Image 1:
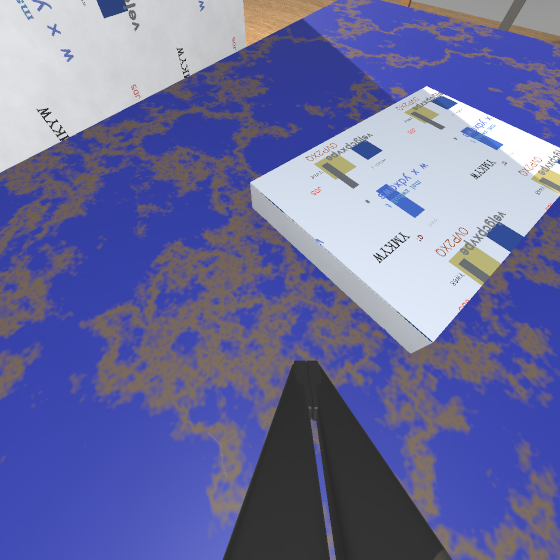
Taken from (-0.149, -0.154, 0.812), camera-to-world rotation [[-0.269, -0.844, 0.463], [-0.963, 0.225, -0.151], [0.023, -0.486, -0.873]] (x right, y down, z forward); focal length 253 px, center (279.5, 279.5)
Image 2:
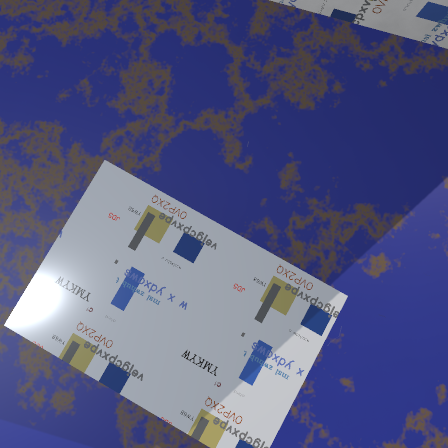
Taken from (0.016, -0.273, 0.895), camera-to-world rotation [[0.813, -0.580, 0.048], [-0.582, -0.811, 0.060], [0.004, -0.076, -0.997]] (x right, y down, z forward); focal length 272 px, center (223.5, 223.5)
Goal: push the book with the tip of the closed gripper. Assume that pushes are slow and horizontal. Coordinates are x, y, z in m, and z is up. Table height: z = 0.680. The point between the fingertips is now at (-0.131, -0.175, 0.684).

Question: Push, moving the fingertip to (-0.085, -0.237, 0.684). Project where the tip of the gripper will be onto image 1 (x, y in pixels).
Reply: (379, 262)

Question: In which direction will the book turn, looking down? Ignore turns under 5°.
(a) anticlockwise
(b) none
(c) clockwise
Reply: b

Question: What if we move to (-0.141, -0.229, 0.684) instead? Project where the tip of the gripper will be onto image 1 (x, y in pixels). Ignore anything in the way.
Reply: (415, 357)
